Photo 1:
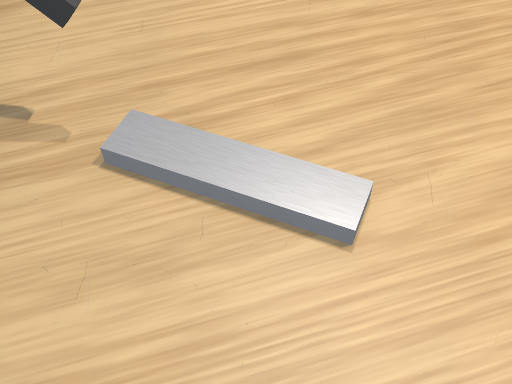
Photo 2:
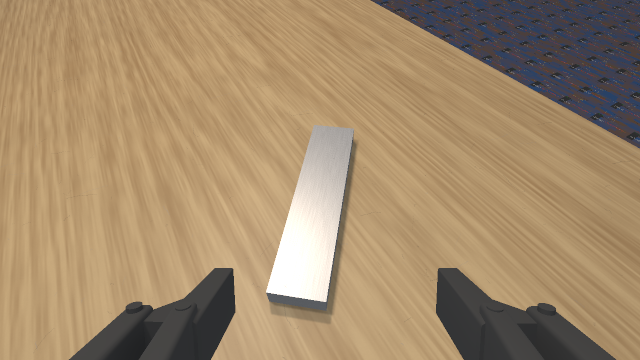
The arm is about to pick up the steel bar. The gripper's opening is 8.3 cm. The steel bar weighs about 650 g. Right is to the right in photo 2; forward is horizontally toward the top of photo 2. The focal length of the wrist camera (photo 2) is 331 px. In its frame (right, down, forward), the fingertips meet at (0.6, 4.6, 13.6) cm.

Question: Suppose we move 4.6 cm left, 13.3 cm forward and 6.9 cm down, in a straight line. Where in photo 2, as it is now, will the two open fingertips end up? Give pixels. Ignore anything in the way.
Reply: (225, 171) and (324, 170)

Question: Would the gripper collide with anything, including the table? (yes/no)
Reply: yes
